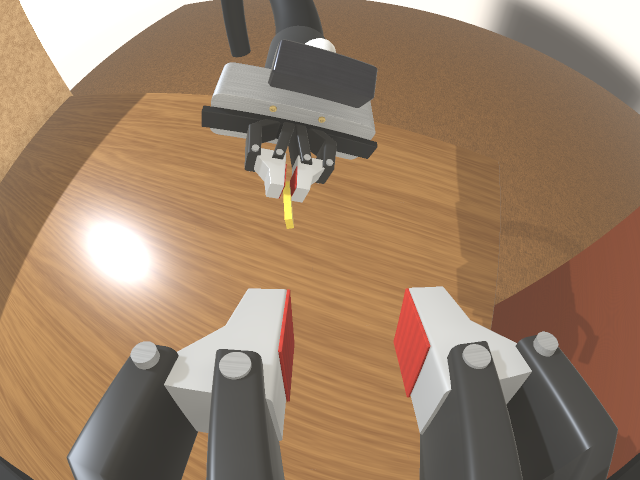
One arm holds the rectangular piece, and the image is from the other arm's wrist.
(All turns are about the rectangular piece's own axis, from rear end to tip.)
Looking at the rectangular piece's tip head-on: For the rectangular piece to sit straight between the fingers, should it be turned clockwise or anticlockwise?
clockwise
